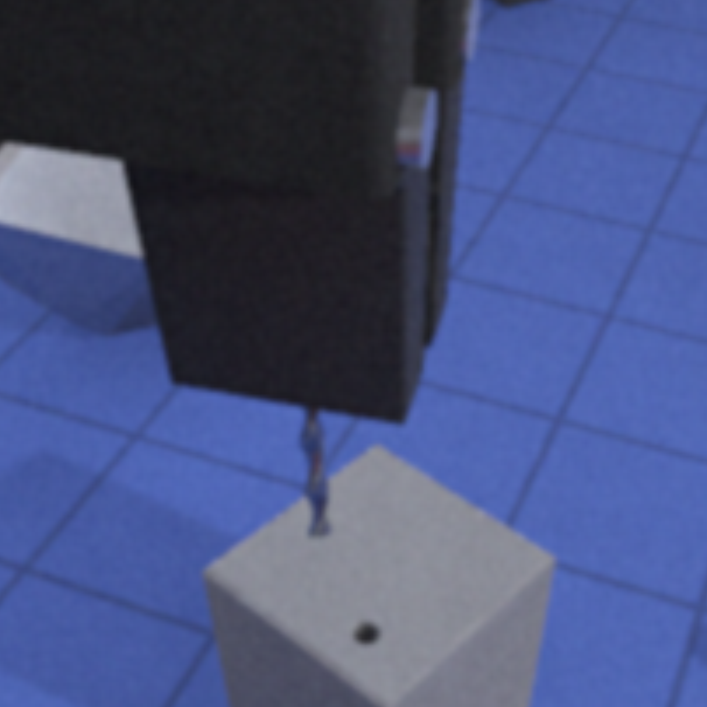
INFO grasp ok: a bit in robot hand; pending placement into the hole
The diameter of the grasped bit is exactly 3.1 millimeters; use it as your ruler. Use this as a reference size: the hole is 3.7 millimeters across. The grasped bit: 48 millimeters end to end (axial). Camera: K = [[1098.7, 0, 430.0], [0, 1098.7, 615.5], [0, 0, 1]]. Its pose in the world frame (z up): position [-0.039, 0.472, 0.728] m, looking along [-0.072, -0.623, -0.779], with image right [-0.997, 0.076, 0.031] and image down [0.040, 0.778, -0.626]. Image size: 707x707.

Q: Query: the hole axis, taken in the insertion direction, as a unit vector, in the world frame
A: [0.00, 0.00, -1.00]
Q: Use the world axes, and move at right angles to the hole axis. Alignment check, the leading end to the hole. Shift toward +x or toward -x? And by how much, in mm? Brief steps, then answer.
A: Move to the right ≈ 5.5 mm, along [-1.00, -0.01, 0.00]
Move further from the camera ≈ -1.8 mm, along [0.01, -1.00, 0.00]
x: 5.5 × -1.0 + -1.8 × 0.01 = -5.5 mm
Final answer: 5.5 mm -x
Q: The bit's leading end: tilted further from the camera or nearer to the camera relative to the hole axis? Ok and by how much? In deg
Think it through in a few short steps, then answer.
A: If it were straight, the bit would be seen about 43° from end-on
It's seen about 42° from end-on
Its top leans 43 - 42 = 1° nearer to the camera, so its leading end points further from the camera
Final answer: 1 degree further
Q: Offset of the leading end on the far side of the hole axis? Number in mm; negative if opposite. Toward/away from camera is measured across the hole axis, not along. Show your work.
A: Leading end at [319, 533], hole at [366, 632]
Gap along the axis ≈ 18.1 mm
Pushed straight in, it lands at [325, 623]
Its miss has a component of 10.6 px further from the camera
Scale that way ≈ 5.76 px/mm
Offset = 10.6 / 5.76 = 1.8 mm
Final answer: 1.8
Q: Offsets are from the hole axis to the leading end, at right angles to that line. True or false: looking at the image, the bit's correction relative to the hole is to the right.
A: True
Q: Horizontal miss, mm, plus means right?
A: -5.5 mm
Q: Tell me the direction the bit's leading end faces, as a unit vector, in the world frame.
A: [0.00, -0.01, -1.00]
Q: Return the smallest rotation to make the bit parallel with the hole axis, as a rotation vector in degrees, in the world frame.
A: [1, 0, 0]
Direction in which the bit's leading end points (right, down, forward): [-0.03, 0.62, 0.79]
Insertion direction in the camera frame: [-0.03, 0.63, 0.78]
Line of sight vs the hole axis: 38 degrees
